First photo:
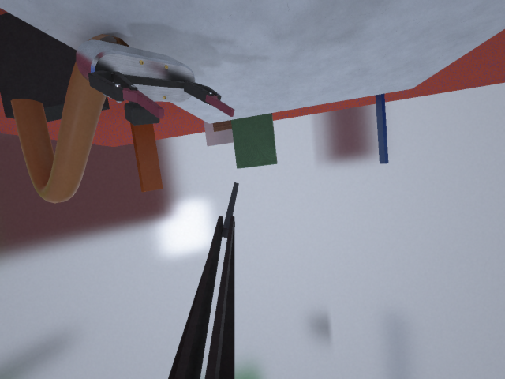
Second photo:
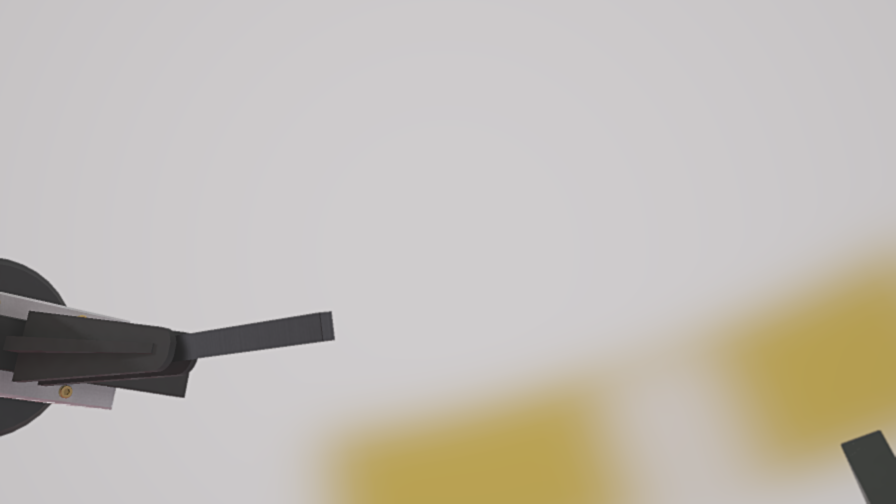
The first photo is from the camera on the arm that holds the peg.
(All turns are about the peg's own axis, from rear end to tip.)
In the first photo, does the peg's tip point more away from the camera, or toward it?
away

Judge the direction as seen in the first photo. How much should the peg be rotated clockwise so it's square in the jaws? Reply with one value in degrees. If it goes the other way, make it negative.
-16
